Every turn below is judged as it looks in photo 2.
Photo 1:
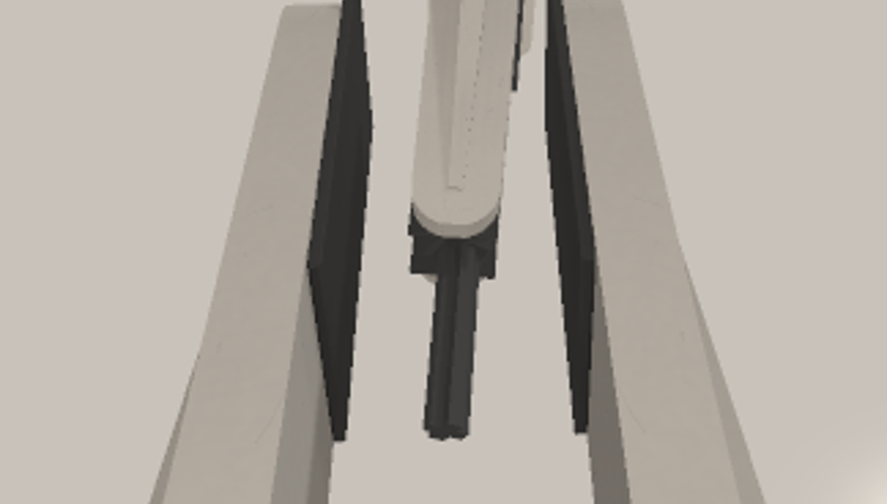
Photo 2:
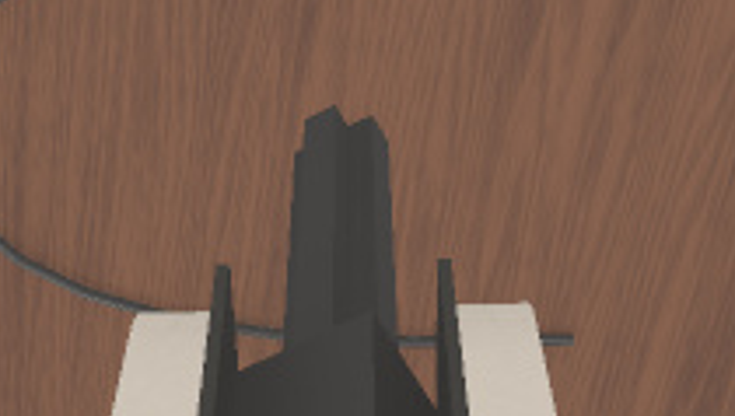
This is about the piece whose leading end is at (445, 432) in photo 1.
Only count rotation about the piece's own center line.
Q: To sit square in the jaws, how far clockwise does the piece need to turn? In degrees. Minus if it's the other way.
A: 27.0
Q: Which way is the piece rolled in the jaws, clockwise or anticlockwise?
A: Anticlockwise
